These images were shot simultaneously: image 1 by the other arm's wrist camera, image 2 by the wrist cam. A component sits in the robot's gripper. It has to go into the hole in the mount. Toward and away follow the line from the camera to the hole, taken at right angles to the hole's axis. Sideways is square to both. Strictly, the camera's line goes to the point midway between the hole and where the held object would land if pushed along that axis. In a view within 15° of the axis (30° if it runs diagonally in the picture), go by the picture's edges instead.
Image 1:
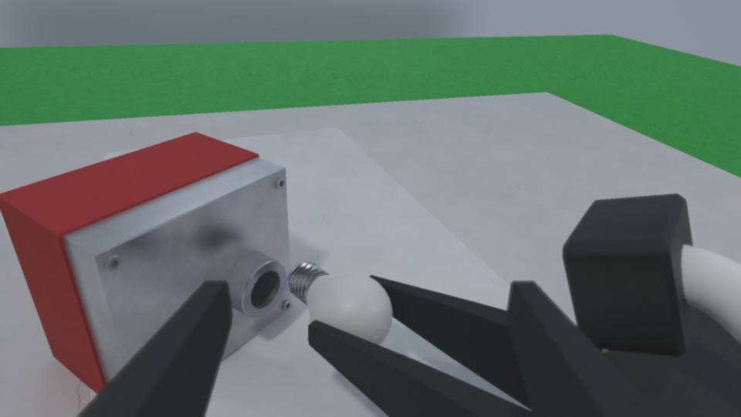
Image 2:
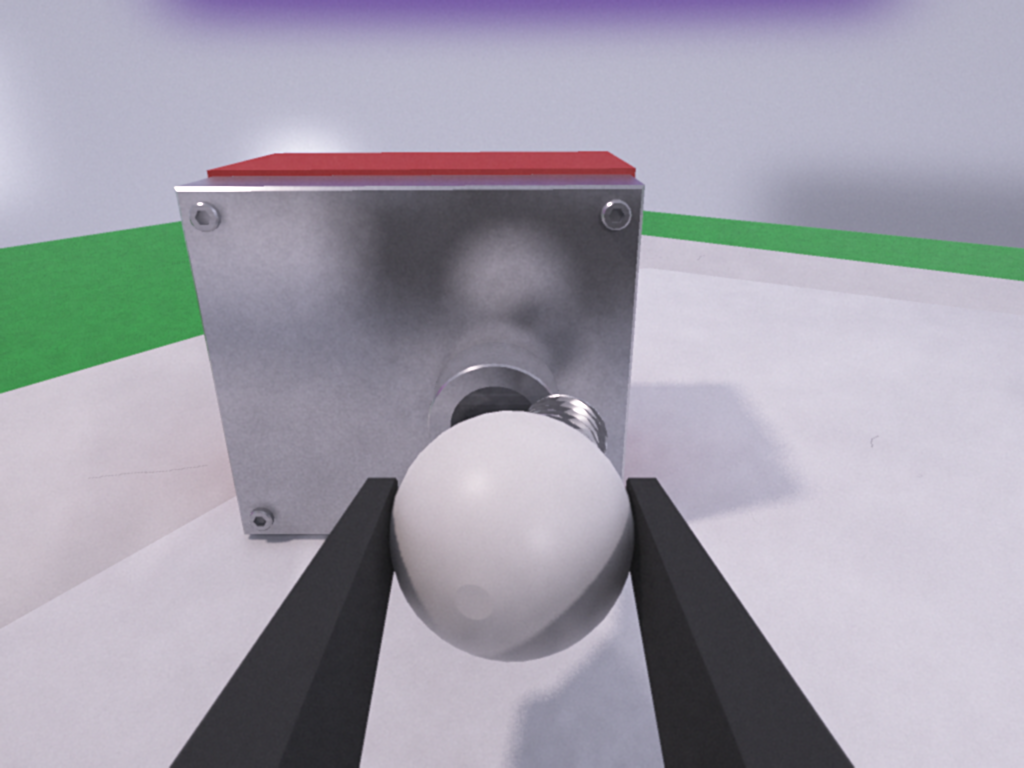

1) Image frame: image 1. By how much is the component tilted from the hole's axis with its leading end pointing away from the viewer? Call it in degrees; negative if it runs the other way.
15

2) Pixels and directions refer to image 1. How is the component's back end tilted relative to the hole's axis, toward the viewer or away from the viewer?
Toward

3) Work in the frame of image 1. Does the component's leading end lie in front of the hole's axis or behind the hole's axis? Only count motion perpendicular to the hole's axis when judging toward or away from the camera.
Behind

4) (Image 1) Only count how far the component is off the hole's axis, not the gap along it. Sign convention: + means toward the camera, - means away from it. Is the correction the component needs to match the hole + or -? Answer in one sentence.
The correction is +.

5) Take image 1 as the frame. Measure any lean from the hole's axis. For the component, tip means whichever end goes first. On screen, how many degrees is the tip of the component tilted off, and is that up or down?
7°, up

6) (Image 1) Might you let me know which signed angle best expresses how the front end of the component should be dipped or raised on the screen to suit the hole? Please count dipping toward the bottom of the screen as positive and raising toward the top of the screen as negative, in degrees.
+7°
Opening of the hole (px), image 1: (265, 289)
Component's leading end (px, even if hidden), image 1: (301, 277)
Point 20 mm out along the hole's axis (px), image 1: (299, 307)
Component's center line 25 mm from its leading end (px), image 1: (333, 301)
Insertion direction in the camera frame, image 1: [-0.82, -0.31, 0.49]
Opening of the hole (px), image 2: (495, 427)
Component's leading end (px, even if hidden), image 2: (564, 434)
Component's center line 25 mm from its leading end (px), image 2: (532, 492)
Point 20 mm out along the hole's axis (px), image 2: (492, 479)
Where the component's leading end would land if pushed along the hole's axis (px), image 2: (561, 412)
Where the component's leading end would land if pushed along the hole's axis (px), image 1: (286, 269)

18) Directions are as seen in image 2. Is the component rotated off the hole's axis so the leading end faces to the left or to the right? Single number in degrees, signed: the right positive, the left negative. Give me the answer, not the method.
15
